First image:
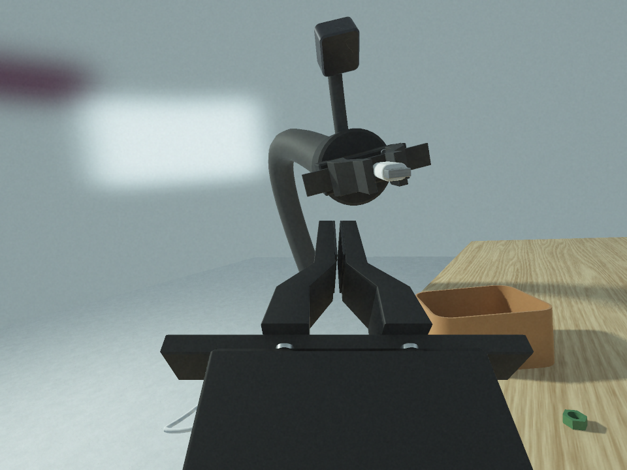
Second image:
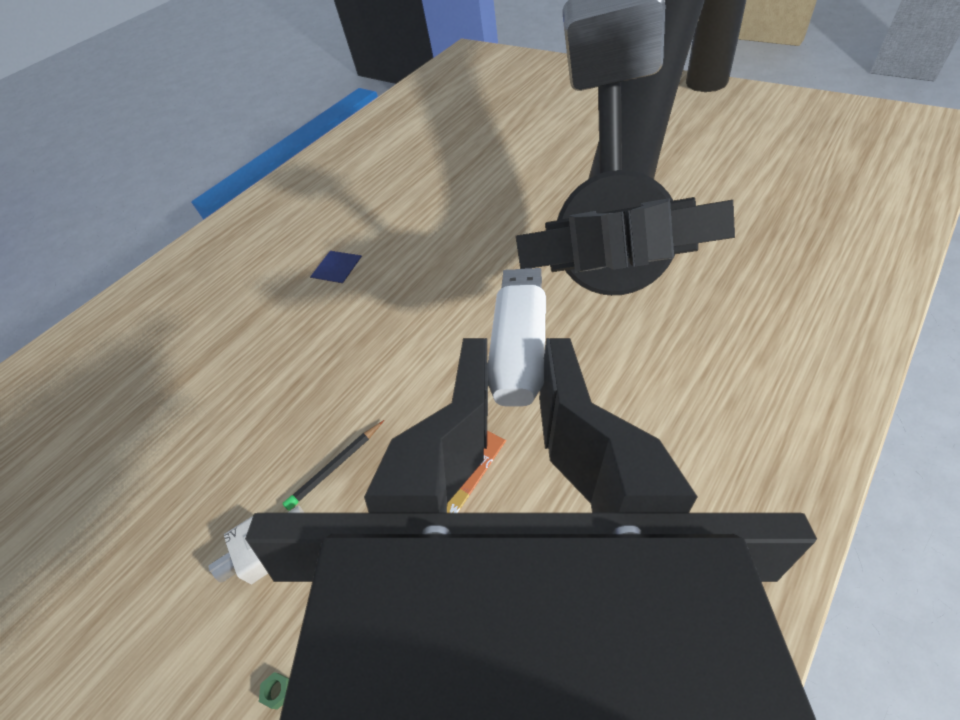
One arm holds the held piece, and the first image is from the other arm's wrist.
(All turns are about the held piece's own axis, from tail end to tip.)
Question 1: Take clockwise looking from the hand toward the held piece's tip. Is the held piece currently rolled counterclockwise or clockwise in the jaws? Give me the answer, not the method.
Counterclockwise

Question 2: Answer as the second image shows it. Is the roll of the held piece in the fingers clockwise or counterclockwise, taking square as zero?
Counterclockwise

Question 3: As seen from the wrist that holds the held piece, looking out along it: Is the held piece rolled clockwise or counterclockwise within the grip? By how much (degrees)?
Counterclockwise, 8°

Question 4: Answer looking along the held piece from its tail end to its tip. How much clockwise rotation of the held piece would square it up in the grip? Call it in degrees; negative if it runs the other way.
8
